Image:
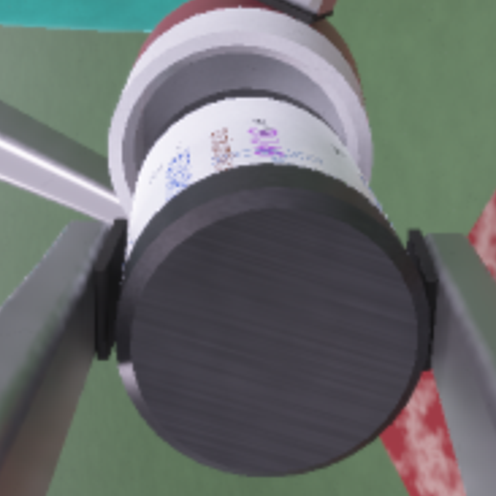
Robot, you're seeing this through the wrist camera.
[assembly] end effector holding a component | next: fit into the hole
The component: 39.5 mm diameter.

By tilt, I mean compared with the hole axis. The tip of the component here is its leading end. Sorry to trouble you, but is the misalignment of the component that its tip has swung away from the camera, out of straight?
Yes
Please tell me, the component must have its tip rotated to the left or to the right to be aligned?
To the right.
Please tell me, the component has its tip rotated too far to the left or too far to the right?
Too far to the left.
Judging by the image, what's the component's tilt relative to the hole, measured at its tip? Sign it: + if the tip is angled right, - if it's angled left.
-4°
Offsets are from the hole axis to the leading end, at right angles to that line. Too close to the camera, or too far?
Too far.
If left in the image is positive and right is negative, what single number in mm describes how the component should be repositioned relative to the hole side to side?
+1.7 mm
